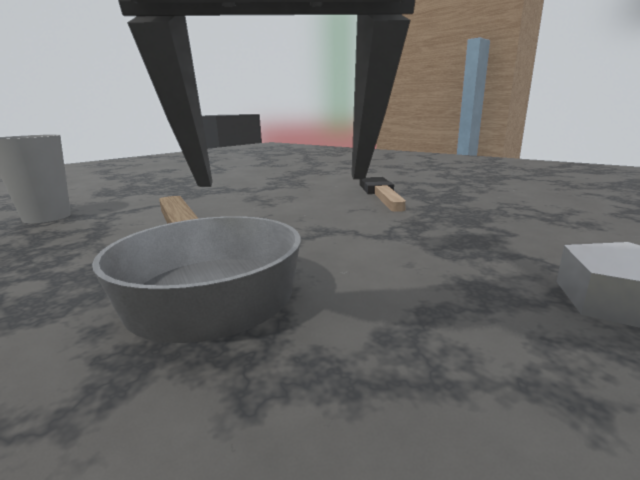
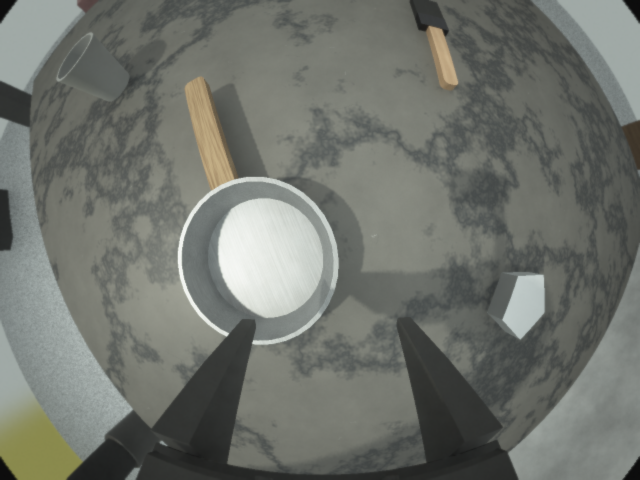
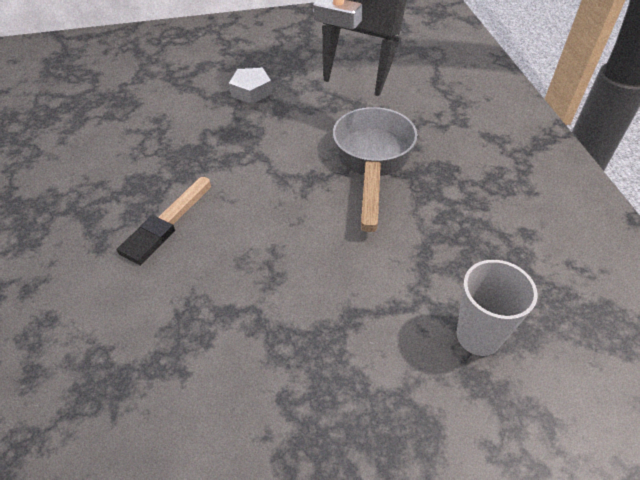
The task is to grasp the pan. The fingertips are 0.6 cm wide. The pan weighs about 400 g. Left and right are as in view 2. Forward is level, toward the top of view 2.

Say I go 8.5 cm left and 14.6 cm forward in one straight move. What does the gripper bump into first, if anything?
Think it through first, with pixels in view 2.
Path of the gripper's tip: [326, 324] to [199, 91]
Height above the table: 8.3 cm to 8.3 cm
Nothing is in the way.
Answer: Nothing
